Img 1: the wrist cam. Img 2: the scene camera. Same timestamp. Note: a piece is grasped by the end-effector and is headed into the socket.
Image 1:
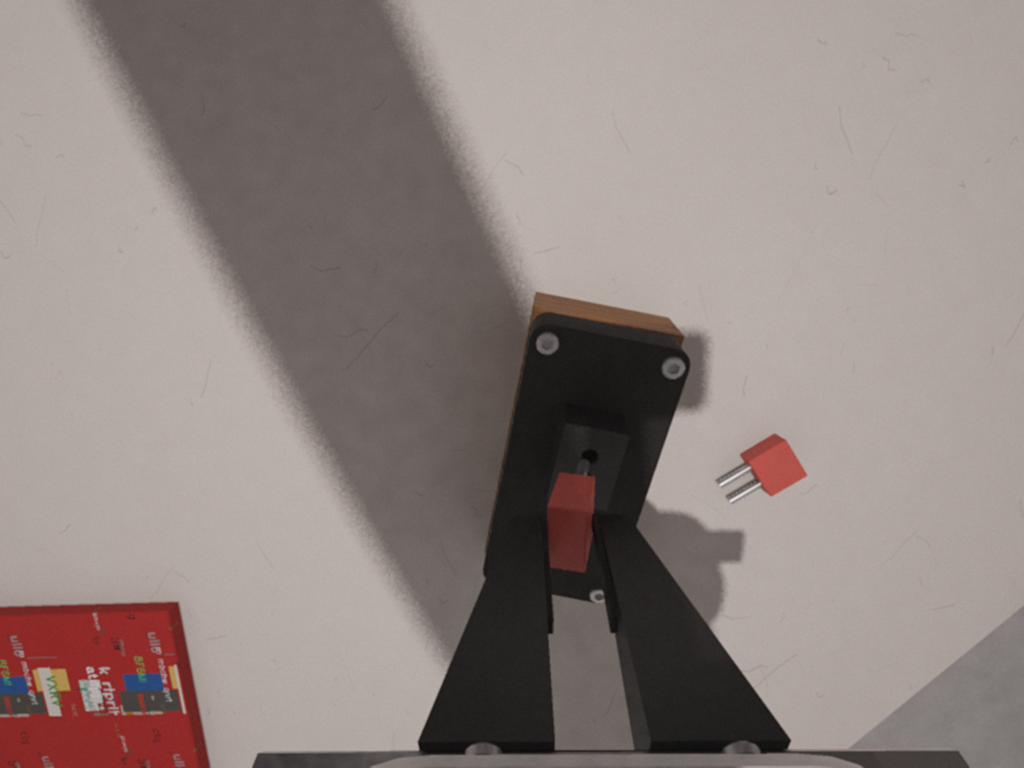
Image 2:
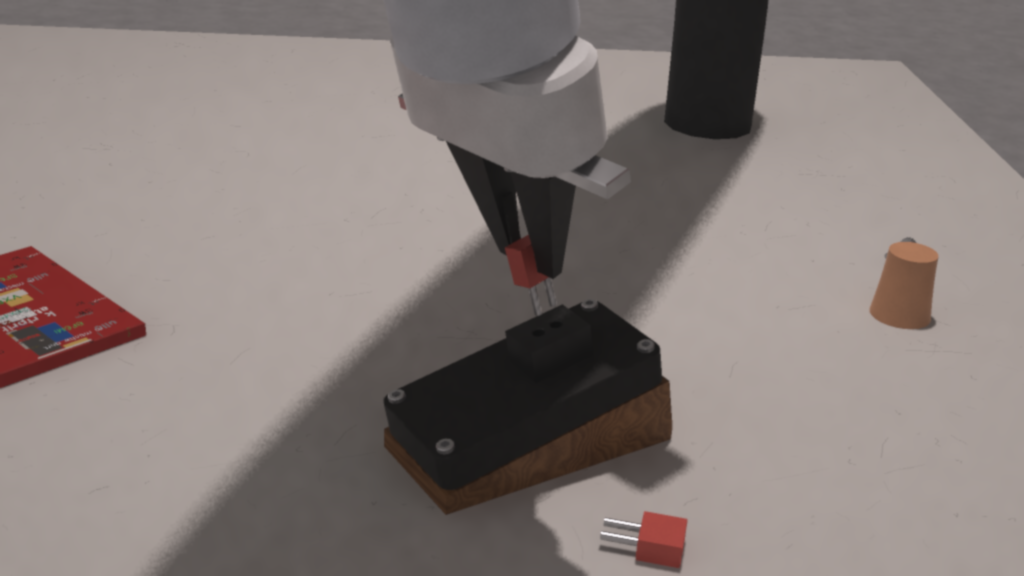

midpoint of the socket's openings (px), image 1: (586, 468)
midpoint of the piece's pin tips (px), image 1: (583, 476)
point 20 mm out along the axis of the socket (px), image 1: (591, 509)
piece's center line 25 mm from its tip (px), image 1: (569, 529)
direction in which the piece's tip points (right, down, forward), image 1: [0.26, -0.34, 0.90]
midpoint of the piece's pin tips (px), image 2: (545, 309)
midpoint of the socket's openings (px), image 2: (547, 327)
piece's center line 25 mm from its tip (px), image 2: (531, 249)
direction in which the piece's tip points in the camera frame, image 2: [0.23, 0.89, 0.40]
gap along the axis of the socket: 7.2 mm
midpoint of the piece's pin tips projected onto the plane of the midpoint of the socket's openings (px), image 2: (547, 324)
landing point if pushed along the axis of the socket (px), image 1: (582, 463)

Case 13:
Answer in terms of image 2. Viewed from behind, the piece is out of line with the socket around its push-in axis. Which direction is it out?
Counterclockwise

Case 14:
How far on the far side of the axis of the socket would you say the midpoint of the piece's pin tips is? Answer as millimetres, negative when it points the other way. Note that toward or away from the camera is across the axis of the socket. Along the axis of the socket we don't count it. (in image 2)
2.2

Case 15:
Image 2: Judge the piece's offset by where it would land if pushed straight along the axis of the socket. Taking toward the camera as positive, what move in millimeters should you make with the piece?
2.2 mm

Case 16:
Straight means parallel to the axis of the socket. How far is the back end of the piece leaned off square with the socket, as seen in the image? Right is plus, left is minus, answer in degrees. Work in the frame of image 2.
-6°

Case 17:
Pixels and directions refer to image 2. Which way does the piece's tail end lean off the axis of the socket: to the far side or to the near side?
far side

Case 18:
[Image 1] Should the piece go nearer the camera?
No

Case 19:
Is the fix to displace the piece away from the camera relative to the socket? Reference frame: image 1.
Yes
